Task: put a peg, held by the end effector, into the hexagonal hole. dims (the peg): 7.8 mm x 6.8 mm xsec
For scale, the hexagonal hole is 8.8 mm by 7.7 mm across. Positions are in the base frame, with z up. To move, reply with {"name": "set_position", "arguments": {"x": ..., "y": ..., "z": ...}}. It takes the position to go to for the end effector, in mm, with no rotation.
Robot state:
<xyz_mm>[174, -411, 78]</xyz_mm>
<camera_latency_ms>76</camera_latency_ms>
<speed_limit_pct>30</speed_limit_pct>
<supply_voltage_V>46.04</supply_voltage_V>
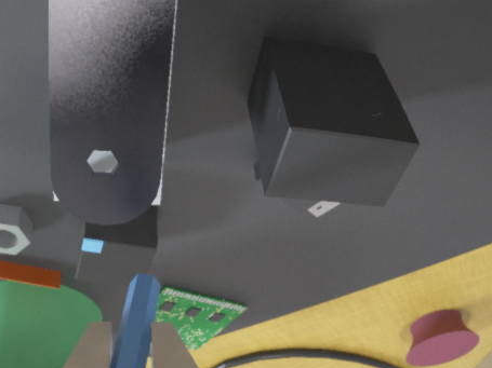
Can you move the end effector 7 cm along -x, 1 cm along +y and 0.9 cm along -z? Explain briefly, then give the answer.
Now at [174, -411, 78]
Move by [-70, 10, -9]
x: 174 - 70 = 104
y: -411 + 10 = -401
z: 78 - 9 = 69
Final answer: {"name": "set_position", "arguments": {"x": 104, "y": -401, "z": 69}}
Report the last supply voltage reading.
46.04 V
